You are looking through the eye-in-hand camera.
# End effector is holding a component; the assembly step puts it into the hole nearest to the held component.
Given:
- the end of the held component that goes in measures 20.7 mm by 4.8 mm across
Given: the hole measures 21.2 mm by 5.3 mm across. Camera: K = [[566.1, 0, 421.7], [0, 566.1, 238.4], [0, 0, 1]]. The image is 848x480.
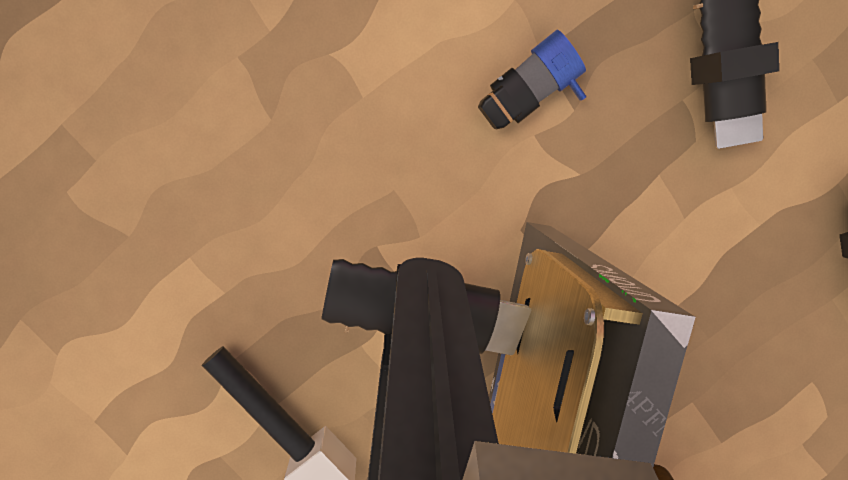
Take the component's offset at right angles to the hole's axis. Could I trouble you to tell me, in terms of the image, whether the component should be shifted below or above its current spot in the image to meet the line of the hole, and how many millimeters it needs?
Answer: Above, 1.5 mm
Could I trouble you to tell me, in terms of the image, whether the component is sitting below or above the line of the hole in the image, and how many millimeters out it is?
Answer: Below, 1.5 mm
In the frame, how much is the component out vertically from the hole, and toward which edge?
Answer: 1.5 mm, toward the bottom edge
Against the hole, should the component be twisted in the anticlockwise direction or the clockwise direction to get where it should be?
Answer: anticlockwise
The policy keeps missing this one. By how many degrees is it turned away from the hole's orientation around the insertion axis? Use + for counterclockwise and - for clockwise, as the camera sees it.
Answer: -16°
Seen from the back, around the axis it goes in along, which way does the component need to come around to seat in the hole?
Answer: Counterclockwise
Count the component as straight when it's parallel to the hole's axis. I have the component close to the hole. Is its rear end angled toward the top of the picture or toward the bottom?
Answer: Top
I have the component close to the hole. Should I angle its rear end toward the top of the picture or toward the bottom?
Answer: Bottom
